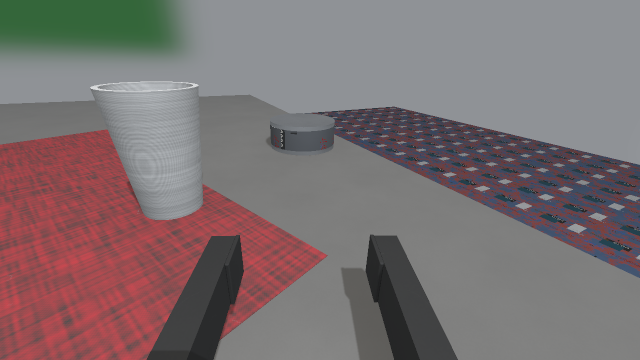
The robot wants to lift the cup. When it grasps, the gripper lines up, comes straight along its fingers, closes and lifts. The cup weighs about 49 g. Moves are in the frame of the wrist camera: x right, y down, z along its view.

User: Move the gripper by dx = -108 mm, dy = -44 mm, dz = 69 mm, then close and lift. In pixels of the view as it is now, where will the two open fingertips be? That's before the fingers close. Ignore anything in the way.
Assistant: [120, 167] and [204, 168]

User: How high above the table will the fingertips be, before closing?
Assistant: 35 mm

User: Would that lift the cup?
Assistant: Yes.
